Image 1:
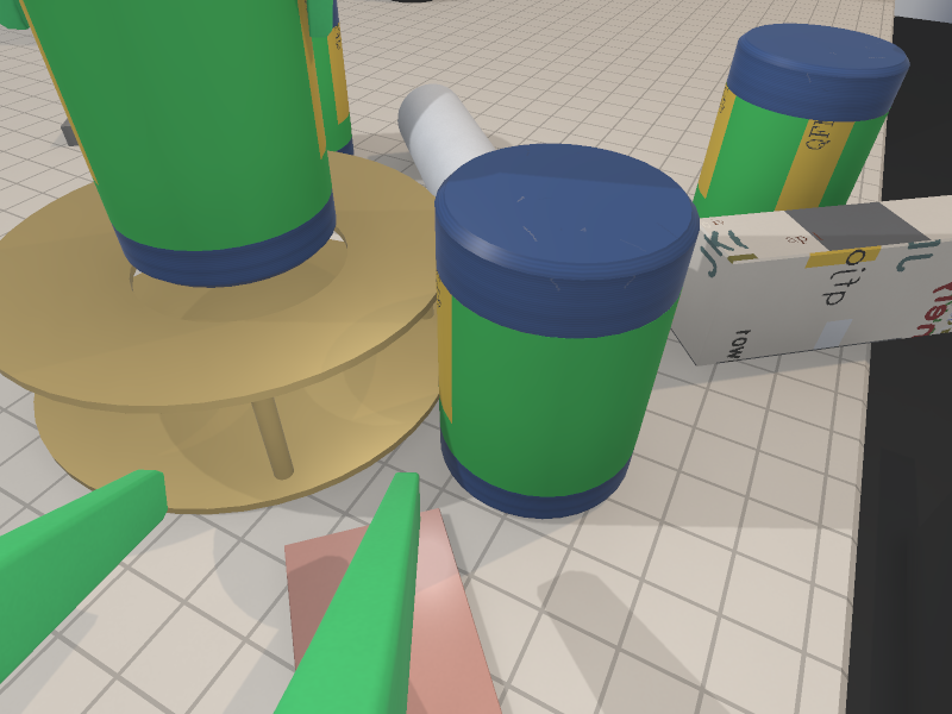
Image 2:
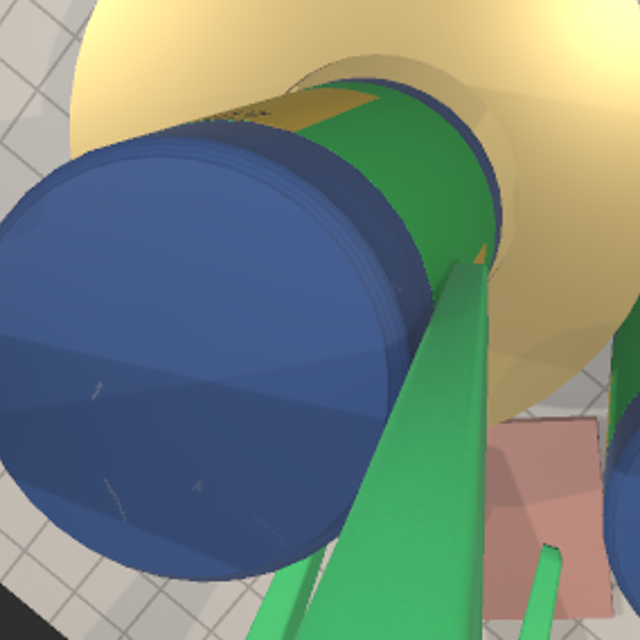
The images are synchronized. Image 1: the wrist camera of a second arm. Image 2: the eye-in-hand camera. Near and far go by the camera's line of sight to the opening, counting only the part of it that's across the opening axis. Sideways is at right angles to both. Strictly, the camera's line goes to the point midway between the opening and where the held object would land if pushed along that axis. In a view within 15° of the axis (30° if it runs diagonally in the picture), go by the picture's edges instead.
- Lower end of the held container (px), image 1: x=235, y=233
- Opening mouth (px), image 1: x=242, y=256
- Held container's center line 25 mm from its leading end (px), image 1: x=209, y=137
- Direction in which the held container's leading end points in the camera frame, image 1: [-0.03, 0.74, 0.67]
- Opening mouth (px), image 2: x=381, y=192
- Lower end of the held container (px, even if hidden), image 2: x=370, y=210
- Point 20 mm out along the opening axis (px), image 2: x=350, y=217
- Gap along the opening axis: 8.2 mm
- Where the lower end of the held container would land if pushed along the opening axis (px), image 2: x=382, y=200
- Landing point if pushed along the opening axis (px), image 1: x=242, y=260
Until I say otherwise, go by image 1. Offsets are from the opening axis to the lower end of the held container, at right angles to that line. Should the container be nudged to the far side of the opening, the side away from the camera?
Yes
